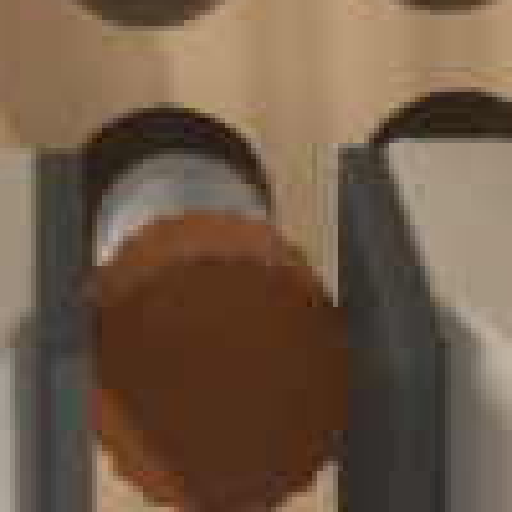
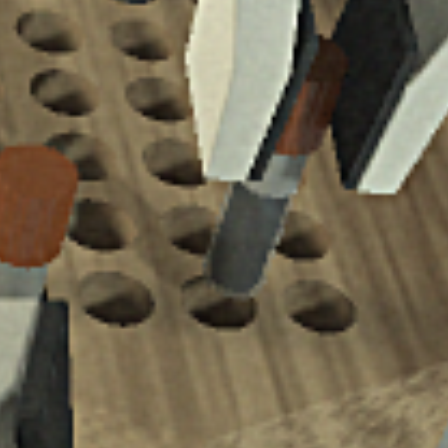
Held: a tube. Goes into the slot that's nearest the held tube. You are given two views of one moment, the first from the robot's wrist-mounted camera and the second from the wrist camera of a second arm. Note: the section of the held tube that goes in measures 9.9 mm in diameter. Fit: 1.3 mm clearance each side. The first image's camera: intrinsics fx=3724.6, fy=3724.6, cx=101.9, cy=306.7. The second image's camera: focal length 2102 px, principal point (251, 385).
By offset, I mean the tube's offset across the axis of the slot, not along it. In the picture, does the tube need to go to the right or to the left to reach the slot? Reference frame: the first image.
It needs to go to the left.

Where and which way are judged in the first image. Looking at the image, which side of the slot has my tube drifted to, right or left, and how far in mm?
Right, 0.6 mm

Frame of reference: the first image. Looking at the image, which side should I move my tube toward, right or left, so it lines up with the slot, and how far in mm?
Left, 0.6 mm
